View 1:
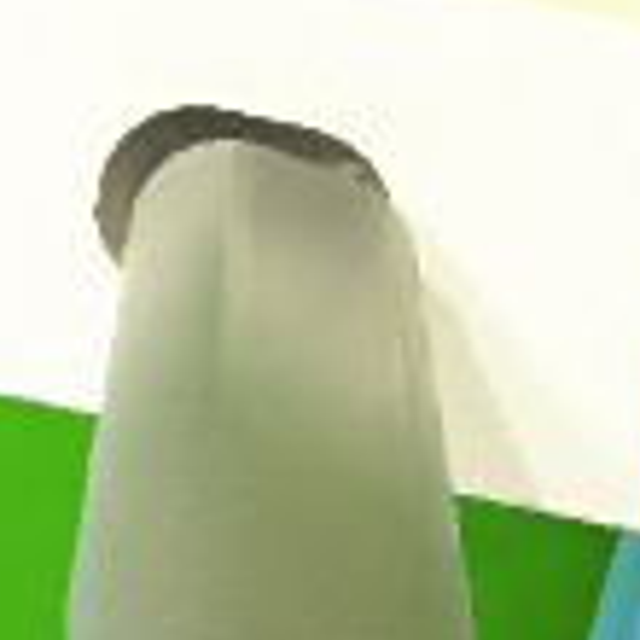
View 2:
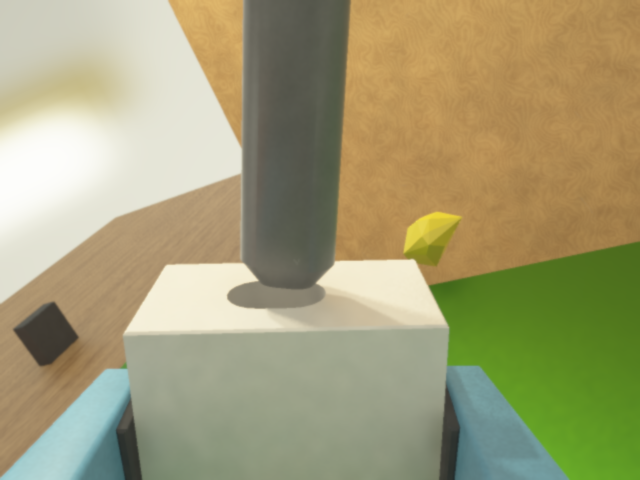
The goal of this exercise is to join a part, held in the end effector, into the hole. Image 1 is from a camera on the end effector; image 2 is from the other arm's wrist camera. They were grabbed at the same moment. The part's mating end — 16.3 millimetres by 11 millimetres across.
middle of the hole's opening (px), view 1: [244, 217]
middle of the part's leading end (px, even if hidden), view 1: [274, 234]
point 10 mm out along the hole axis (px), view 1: [230, 265]
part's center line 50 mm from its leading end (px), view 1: [272, 541]
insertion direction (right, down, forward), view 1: [0.05, -0.21, 0.98]
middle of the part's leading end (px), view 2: [286, 281]
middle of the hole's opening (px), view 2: [276, 293]
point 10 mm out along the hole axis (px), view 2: [274, 239]
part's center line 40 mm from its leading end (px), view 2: [295, 39]
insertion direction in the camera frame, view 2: [0.01, 0.95, 0.32]
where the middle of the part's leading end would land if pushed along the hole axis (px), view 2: [287, 293]
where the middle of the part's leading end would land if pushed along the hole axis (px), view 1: [276, 223]
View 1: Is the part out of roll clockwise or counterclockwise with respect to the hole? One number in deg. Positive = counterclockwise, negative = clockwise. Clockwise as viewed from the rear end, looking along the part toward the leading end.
-9
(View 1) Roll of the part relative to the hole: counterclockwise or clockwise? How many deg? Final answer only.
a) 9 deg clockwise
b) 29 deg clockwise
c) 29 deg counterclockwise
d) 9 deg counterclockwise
a
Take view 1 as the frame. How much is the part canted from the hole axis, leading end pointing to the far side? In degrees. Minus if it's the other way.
+1
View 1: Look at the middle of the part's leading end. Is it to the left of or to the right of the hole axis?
right
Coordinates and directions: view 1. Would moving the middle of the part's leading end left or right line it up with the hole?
left
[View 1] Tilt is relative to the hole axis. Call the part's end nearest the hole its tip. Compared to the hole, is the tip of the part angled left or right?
Left.
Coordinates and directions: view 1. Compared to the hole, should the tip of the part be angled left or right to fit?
Right.
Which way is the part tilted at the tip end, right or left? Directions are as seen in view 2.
Left
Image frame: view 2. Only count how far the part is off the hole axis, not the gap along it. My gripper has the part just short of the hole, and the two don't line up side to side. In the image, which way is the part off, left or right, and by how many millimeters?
Right, 2 mm
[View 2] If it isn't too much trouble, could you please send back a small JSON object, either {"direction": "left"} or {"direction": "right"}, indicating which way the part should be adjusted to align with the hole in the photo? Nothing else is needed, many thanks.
{"direction": "left"}
